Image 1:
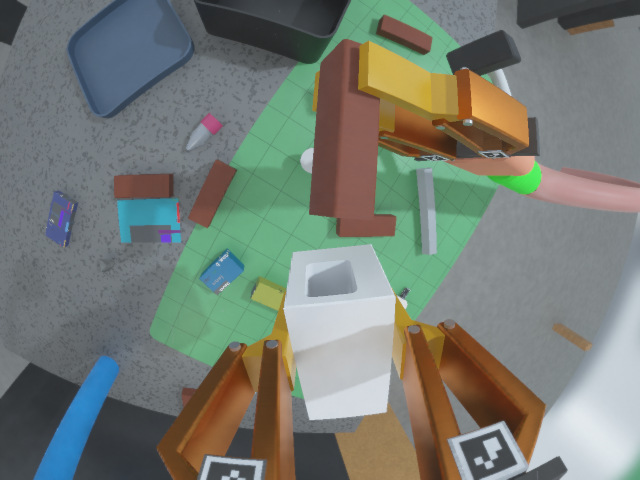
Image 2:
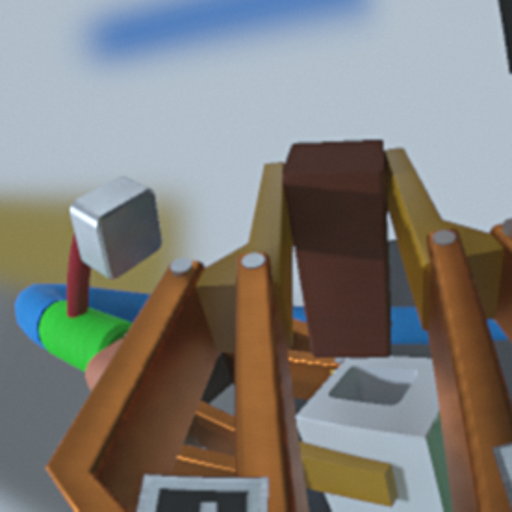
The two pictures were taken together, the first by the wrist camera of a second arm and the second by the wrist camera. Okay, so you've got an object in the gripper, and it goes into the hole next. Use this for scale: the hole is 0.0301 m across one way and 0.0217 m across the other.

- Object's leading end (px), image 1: (339, 217)
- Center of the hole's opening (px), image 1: (329, 276)
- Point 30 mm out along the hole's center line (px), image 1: (323, 211)
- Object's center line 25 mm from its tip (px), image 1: (343, 157)
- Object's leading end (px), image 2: (353, 338)
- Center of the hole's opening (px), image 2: (372, 384)
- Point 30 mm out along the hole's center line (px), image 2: (354, 320)
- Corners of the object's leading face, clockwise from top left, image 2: (318, 320), (392, 320), (391, 358), (311, 357)
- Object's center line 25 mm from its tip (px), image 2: (348, 288)
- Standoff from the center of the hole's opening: 26.5 mm
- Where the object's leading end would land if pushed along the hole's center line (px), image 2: (369, 395)
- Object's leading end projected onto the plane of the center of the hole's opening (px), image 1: (343, 273)
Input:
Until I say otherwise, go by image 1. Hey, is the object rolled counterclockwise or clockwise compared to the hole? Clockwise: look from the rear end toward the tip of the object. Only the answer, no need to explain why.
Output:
Counterclockwise
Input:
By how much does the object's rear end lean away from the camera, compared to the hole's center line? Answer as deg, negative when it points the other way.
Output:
16
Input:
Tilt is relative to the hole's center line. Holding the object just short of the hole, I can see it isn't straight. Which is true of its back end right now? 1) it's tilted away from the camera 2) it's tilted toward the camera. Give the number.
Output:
1
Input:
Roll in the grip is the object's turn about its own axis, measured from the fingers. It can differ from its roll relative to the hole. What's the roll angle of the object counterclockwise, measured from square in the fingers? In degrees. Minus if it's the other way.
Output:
-10
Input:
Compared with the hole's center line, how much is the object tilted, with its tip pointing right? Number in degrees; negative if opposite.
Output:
-9
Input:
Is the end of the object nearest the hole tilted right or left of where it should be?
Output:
left
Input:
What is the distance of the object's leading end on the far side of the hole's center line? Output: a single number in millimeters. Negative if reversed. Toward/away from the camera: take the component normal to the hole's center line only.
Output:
2.0
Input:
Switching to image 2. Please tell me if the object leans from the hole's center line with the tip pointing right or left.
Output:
Left
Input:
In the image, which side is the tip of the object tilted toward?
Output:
Left
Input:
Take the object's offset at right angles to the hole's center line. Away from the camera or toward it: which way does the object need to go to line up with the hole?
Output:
away
